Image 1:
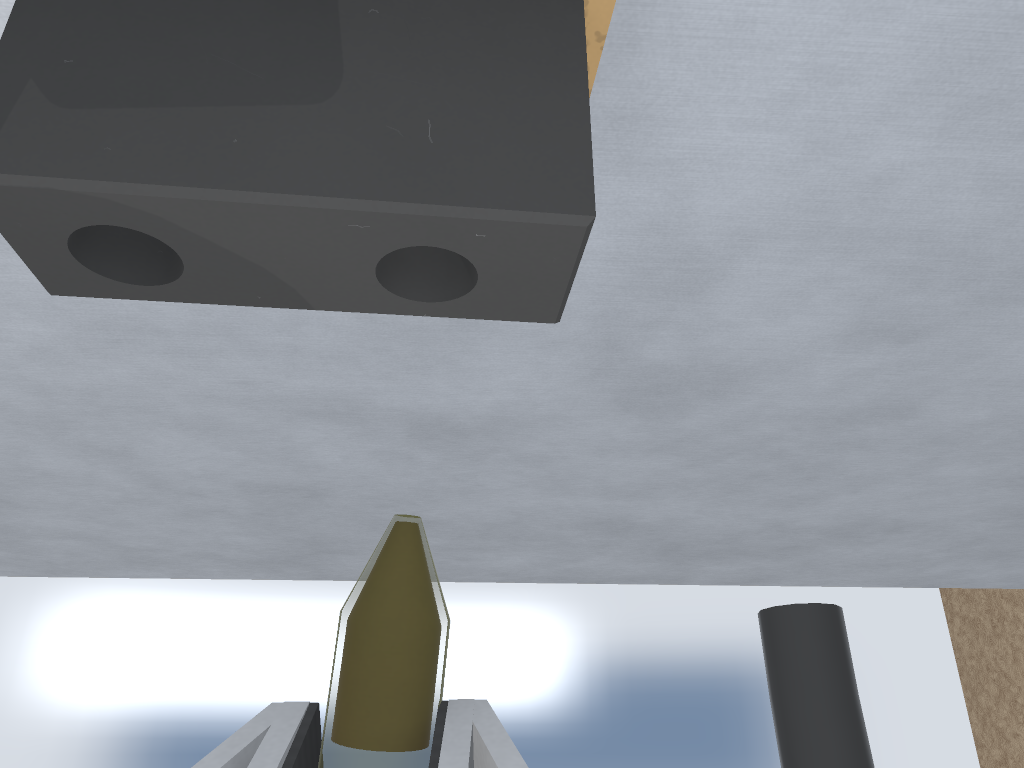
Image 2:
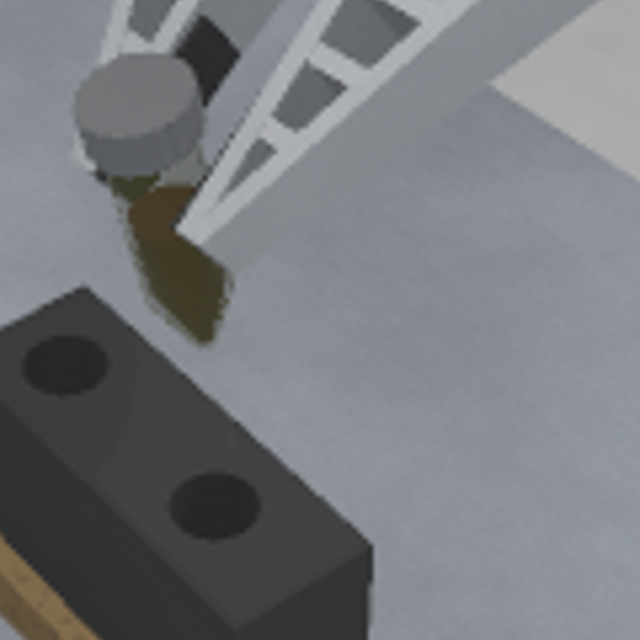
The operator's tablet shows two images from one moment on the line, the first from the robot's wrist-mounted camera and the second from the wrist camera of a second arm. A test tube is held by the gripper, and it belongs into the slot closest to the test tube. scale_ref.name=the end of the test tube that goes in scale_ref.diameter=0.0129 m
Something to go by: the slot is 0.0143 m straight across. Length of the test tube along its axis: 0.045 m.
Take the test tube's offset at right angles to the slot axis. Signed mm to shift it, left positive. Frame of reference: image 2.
-0.7 mm

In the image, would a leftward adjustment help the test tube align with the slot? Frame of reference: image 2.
No

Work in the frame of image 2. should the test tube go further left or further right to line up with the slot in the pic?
further right

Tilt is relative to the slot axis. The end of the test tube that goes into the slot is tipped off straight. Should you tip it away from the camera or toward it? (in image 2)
toward

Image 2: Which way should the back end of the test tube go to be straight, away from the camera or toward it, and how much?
Away from the camera, 3 degrees.

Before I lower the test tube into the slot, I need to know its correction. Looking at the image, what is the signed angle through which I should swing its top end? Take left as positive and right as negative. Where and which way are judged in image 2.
-10°

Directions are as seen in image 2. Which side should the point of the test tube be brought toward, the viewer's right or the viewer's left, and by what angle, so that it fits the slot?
The viewer's left, 10°
